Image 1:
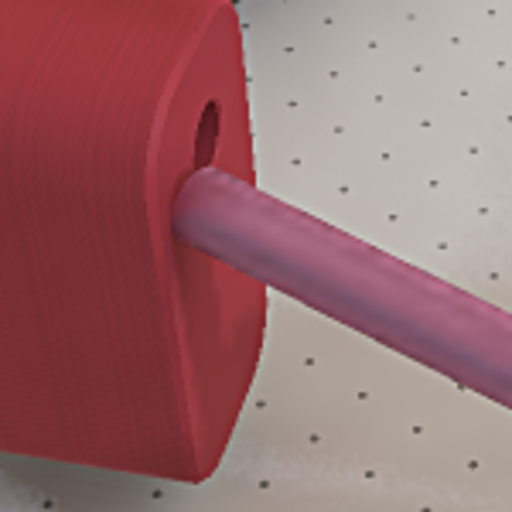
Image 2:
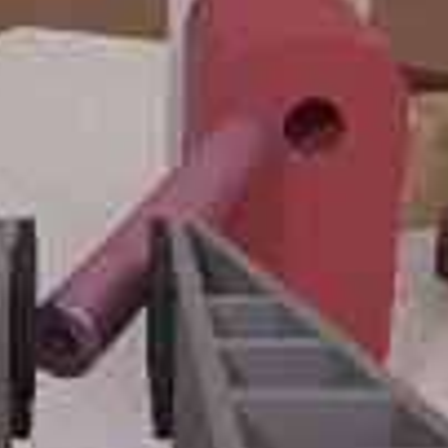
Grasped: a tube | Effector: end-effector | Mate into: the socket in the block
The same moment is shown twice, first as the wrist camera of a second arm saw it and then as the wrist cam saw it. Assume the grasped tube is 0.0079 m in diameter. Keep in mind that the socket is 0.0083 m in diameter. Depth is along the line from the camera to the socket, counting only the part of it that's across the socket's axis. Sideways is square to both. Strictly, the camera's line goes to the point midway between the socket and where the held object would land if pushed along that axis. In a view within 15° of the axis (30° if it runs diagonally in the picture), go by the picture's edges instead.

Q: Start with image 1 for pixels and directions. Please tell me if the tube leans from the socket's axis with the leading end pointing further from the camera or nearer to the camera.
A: Further

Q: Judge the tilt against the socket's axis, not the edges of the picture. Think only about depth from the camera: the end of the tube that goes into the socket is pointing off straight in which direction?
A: Away from the camera

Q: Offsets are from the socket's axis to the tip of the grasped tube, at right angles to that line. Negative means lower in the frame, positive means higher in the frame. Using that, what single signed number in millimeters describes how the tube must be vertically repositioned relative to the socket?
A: +6 mm

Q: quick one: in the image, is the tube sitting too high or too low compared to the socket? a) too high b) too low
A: b

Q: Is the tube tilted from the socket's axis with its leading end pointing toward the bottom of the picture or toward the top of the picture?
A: Up

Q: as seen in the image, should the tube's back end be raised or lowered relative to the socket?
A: it should be raised.

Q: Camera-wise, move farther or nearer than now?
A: Farther

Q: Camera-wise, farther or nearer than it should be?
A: Nearer

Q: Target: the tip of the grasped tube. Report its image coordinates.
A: [196, 203]

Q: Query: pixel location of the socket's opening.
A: [208, 141]

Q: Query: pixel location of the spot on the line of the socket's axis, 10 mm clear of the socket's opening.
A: [305, 156]

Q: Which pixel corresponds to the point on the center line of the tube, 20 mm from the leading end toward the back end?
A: [365, 288]

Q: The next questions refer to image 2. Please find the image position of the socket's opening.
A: [313, 129]

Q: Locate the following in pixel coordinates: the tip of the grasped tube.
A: [251, 133]

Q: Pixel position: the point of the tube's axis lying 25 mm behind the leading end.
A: [196, 193]

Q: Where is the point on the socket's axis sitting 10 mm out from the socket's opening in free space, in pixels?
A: [324, 151]

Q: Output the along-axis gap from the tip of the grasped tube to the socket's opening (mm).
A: 2 mm

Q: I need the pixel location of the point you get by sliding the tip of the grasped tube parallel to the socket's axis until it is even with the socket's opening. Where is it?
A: [250, 130]

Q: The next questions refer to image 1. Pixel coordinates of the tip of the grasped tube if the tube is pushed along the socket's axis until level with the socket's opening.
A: [180, 201]
